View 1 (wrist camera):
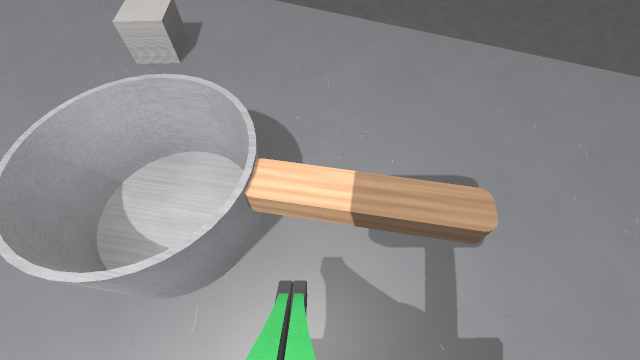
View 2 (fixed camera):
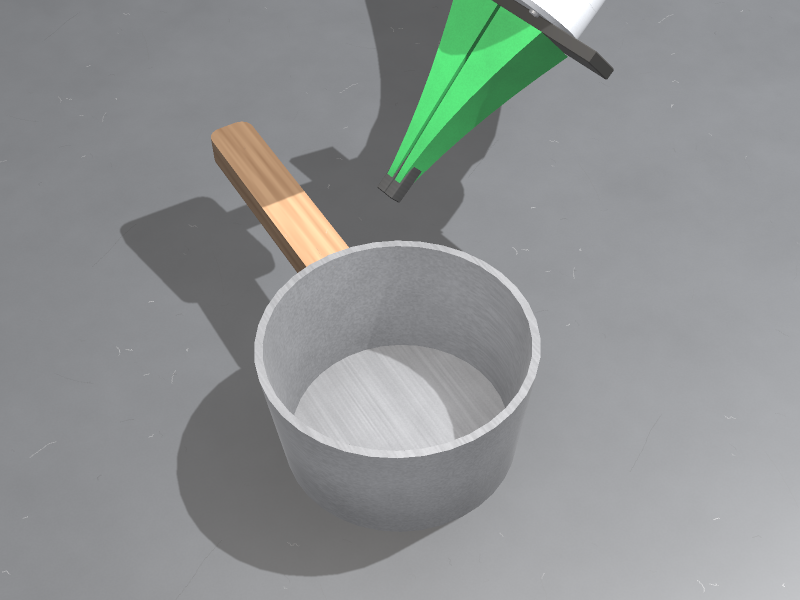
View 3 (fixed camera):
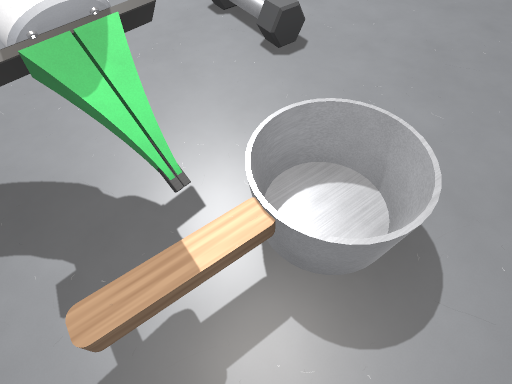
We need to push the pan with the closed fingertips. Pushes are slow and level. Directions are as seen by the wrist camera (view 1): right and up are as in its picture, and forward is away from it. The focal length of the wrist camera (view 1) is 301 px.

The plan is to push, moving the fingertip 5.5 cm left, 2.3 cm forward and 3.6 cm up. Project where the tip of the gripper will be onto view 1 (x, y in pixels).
(180, 194)

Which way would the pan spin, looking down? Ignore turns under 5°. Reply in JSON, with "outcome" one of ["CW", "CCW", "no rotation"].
{"outcome": "no rotation"}
